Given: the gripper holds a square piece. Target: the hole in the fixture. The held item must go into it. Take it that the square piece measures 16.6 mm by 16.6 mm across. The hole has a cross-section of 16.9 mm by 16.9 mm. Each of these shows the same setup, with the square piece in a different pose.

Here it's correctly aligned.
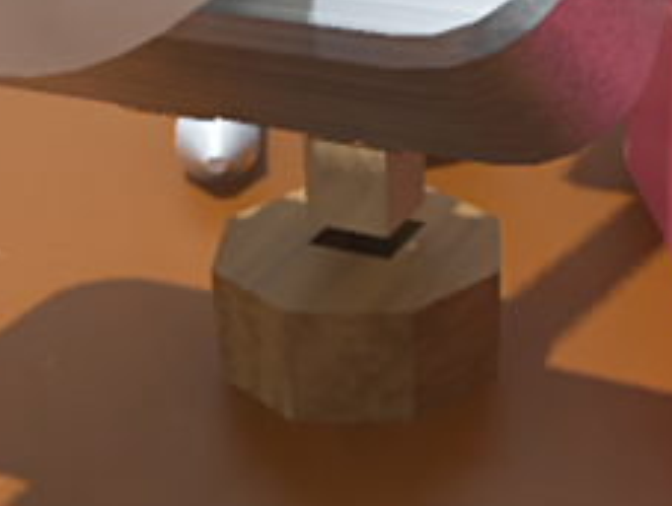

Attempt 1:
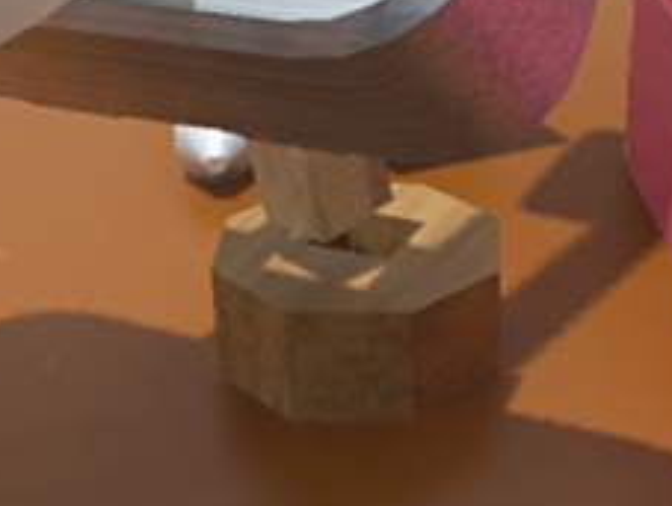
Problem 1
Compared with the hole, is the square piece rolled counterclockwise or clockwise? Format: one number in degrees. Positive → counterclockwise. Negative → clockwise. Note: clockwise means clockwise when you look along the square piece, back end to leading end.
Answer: -22
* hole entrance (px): [367, 232]
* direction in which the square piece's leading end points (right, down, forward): [0.19, 0.81, 0.56]
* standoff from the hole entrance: 11 mm

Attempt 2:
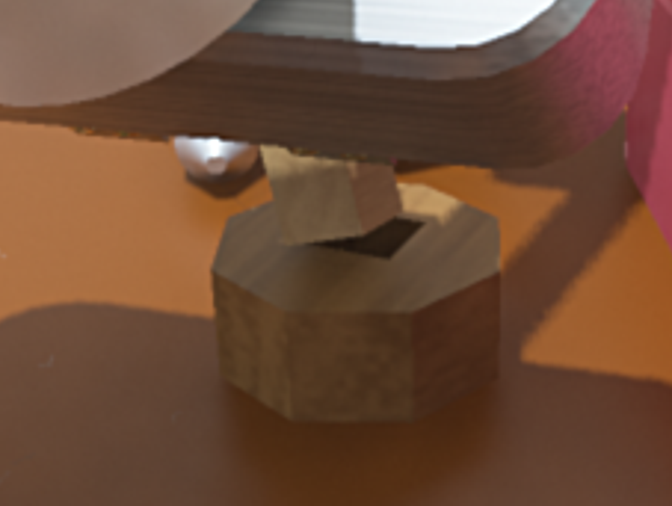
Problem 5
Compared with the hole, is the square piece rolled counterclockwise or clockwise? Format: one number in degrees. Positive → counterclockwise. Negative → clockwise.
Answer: 1
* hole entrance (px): [367, 232]
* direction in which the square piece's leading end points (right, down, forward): [0.23, 0.95, 0.22]
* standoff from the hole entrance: 4 mm

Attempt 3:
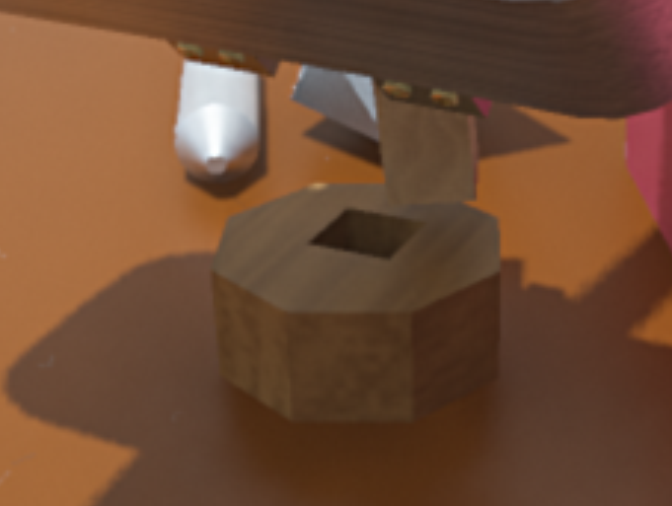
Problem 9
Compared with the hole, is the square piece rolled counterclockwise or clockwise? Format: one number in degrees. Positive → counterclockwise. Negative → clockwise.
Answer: 20
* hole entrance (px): [367, 232]
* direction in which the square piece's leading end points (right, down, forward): [0.12, 0.84, 0.53]
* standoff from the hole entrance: 7 mm

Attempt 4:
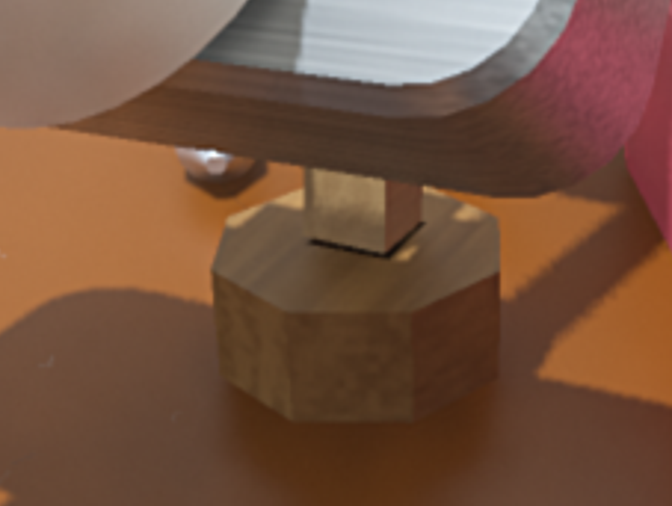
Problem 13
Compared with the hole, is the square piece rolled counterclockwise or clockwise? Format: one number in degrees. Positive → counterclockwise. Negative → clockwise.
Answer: 0
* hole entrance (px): [367, 232]
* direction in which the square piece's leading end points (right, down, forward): [-0.01, 0.89, 0.46]
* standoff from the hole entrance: 2 mm

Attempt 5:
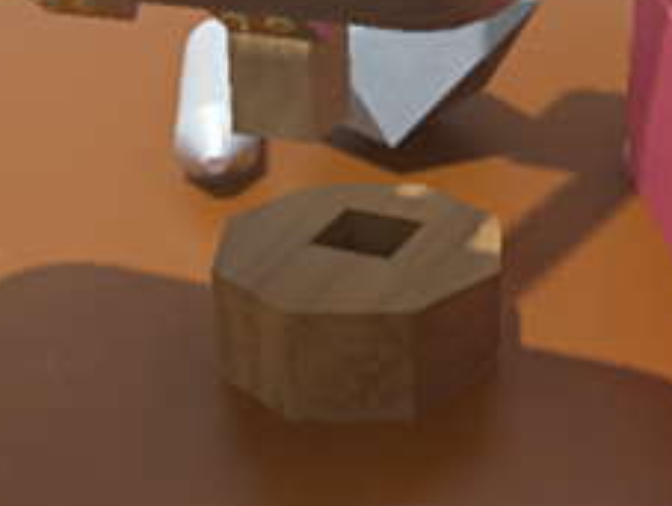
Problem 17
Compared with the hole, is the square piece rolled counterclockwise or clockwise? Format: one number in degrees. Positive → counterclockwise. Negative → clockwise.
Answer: 2
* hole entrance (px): [367, 232]
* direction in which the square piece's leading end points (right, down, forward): [0.02, 0.91, 0.42]
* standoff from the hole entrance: 21 mm

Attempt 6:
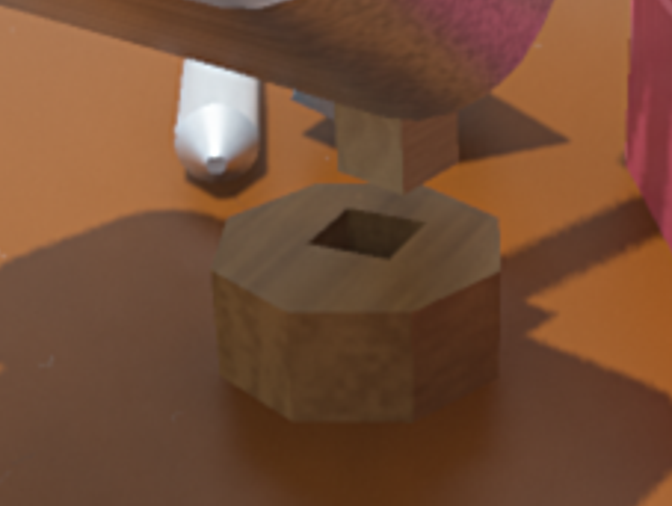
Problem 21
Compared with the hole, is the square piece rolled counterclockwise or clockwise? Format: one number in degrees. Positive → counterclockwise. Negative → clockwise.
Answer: -15
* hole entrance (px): [367, 232]
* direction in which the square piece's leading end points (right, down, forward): [0.04, 0.84, 0.54]
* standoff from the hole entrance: 8 mm

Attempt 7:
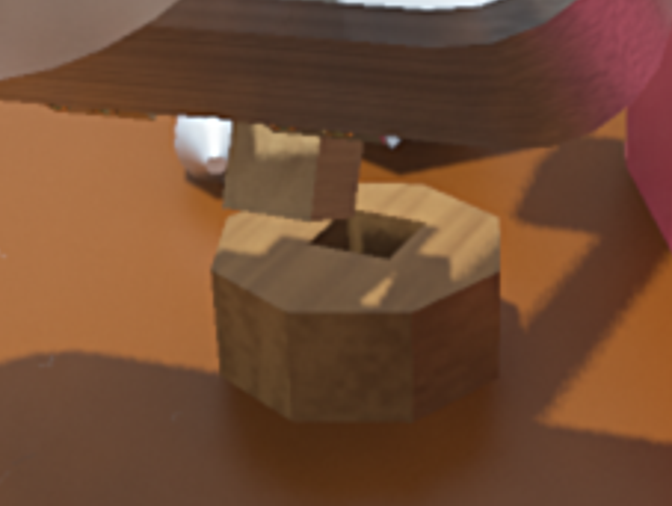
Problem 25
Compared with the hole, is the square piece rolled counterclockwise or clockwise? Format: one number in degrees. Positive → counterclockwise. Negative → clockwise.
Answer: 0
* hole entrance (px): [367, 232]
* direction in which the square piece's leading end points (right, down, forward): [-0.11, 0.98, 0.17]
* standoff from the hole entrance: 18 mm
